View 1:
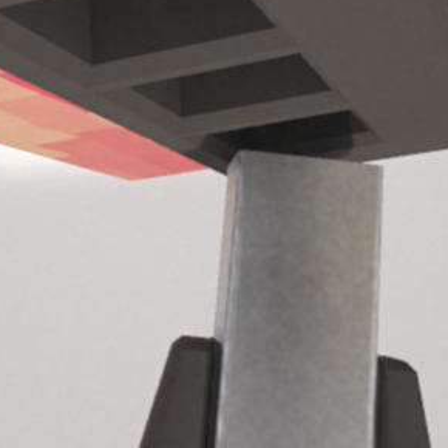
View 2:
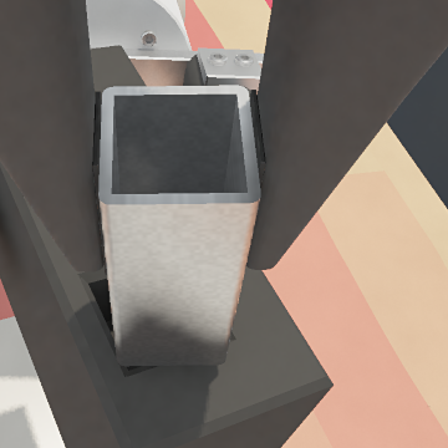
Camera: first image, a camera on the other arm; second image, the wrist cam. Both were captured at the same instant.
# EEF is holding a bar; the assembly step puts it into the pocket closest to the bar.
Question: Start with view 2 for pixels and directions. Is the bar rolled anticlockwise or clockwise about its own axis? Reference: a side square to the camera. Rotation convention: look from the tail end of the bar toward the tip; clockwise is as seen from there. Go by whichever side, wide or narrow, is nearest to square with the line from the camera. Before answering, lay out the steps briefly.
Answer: Across its tip, its midline runs from (117,316) to (223,315)
Square to the camera, that would run from (117,313) to (223,318)
So it's rolled about 4° anticlockwise
Final answer: Anticlockwise
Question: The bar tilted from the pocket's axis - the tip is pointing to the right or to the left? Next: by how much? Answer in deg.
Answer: Right, 8 degrees
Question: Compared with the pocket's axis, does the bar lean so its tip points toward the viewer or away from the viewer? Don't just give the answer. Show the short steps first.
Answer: If it were straight, the bar would be seen about 34° from end-on
It's seen about 27° from end-on
Its tail end leans 34 - 27 = 7° toward the viewer, so its tip points away from the viewer
Final answer: Away
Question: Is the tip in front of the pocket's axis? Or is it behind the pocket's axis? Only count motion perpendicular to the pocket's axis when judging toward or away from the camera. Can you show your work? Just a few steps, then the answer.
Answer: View 2: tip at (170,315), pocket at (156,306)
View 1: tip at (301,167), pocket at (288,140)
Let g be the gap along the axis, d the offset away from view 2's camera, and s the offset to the right in view 2
s ≈ 3.1 mm
In view 2 it looks -0.8 mm out along the axis: 0.56 g + 0.83 d - 0.02 s = -0.8
In view 1 it looks 4.0 mm out along the axis: 0.98 g - 0.19 d + 0.1 s = 4.0
Solving: g = 3.2 mm, d = -3.0 mm
Final answer: In front
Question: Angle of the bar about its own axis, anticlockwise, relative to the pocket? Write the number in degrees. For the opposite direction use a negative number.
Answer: -24
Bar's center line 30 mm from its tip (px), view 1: (286,389)
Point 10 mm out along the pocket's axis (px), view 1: (297,211)
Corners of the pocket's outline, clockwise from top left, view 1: (197,138), (344,113), (371,142), (243,163)
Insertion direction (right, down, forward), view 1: [-0.09, -0.92, 0.38]
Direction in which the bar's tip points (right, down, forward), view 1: [0.10, -0.95, 0.31]
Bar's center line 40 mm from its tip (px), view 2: (175,187)
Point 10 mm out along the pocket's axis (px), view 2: (166,277)
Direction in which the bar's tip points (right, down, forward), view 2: [0.00, 0.55, 0.84]
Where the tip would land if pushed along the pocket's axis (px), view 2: (167,324)
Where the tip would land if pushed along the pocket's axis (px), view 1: (298,145)
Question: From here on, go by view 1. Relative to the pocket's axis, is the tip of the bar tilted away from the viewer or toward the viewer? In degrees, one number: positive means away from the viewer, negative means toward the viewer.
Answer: -3
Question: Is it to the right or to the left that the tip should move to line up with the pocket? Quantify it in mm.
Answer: Left, 1.3 mm
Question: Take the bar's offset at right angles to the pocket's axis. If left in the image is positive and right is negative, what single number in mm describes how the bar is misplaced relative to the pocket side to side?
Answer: -1.3 mm
